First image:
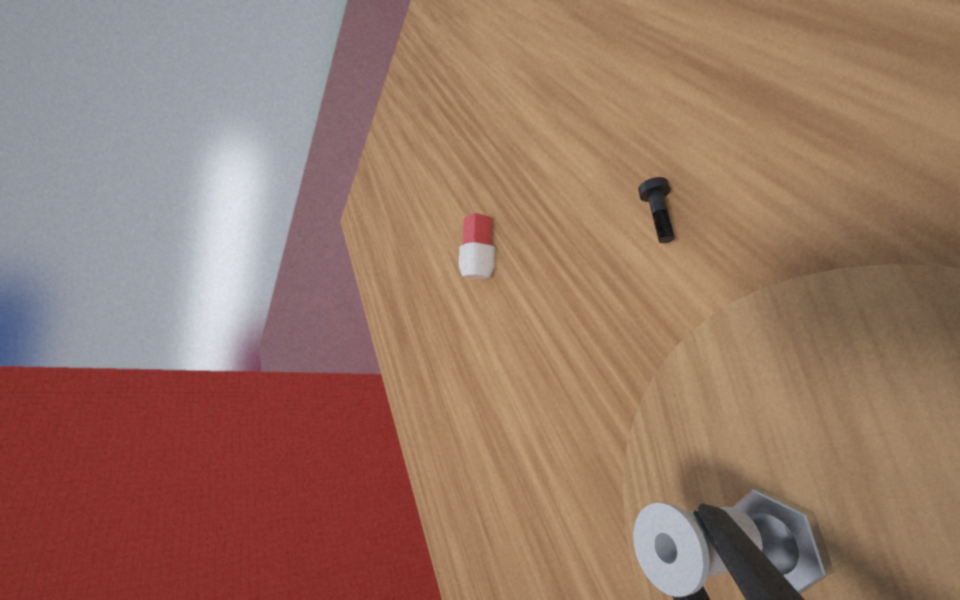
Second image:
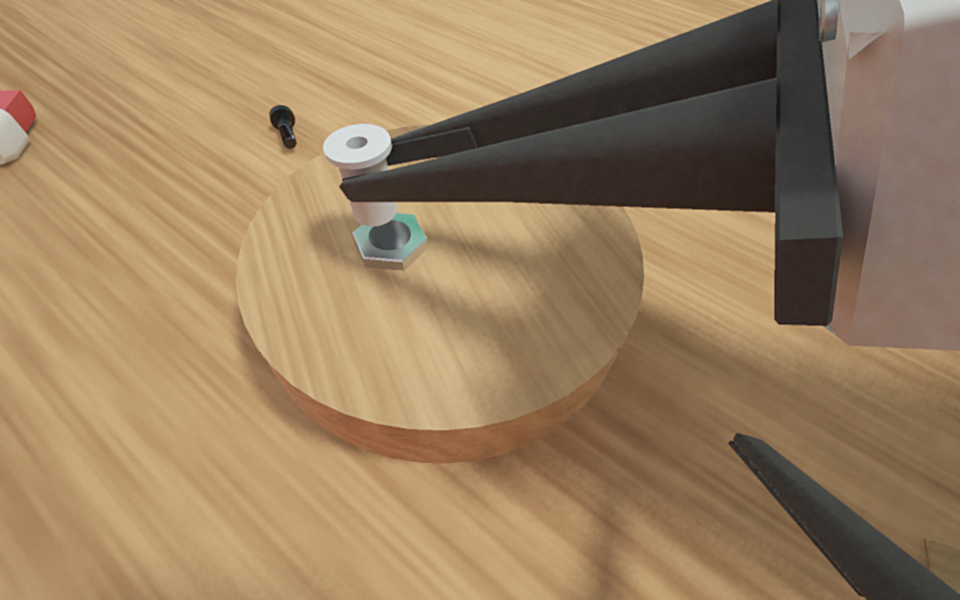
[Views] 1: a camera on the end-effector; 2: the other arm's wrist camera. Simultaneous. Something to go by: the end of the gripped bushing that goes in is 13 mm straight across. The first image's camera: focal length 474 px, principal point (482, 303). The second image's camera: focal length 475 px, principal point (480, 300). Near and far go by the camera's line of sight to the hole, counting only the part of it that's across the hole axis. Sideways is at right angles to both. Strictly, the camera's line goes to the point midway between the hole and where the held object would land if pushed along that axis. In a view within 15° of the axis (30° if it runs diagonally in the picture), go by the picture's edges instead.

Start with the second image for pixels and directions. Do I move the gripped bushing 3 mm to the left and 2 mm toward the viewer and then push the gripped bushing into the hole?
No. That move goes the wrong way. Swing the gripped bushing's tail end 3.2° to the right and 2.7° toward the viewer, pivoting on its tip. Move the gripped bushing 3 mm to the right and 2 mm toward the viewer. Then slide it straight in.
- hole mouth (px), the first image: (767, 543)
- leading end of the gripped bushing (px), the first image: (734, 536)
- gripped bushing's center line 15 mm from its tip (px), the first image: (692, 543)
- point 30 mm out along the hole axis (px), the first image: (692, 568)
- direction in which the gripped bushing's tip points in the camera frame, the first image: [0.87, 0.14, 0.48]
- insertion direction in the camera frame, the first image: [0.84, 0.10, 0.54]
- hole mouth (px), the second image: (389, 234)
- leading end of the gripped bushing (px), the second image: (375, 211)
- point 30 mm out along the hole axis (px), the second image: (376, 154)
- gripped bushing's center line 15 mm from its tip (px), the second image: (364, 170)
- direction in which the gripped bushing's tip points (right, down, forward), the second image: [0.03, 0.62, 0.78]
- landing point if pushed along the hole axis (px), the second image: (379, 231)
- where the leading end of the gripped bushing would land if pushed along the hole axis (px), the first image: (753, 531)
